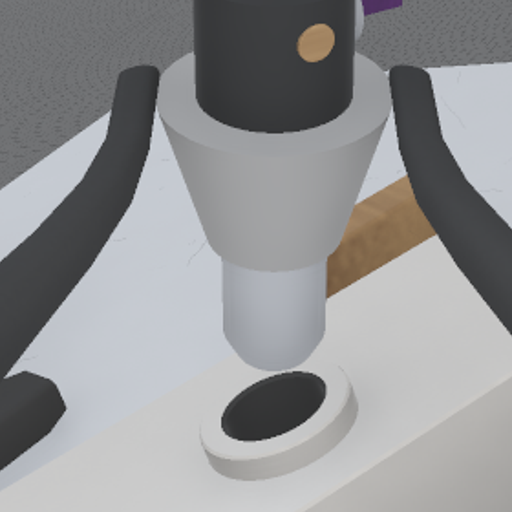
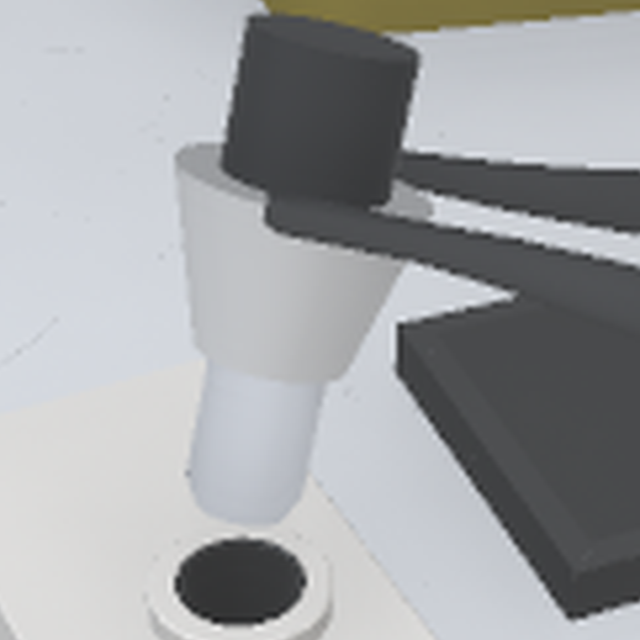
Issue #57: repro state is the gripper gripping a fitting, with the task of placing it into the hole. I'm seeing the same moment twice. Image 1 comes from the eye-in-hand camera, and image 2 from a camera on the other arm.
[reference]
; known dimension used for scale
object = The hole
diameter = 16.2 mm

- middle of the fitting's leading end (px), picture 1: x=274, y=344
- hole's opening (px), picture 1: x=273, y=405
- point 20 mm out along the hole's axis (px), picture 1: x=229, y=295
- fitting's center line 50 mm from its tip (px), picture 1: x=274, y=57
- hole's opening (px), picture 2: x=240, y=581
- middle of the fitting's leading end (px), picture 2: x=240, y=507
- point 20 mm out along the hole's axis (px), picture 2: x=237, y=466
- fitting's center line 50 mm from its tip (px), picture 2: x=313, y=140
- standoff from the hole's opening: 10 mm
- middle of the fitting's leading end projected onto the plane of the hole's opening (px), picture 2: x=241, y=563
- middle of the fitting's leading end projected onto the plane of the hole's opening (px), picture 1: x=295, y=398

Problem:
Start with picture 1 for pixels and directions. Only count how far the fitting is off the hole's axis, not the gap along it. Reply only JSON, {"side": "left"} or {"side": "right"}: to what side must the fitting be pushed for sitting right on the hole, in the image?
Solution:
{"side": "left"}

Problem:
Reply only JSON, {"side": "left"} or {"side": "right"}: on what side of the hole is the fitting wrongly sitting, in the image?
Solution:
{"side": "right"}

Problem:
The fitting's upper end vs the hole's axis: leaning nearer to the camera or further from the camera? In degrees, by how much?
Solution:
nearer, 15°

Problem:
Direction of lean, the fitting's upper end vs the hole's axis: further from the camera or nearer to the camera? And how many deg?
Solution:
nearer, 15°

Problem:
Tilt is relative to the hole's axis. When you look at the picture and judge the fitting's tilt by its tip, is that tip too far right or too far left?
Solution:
The tip is too far left.

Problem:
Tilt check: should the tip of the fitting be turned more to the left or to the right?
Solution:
right
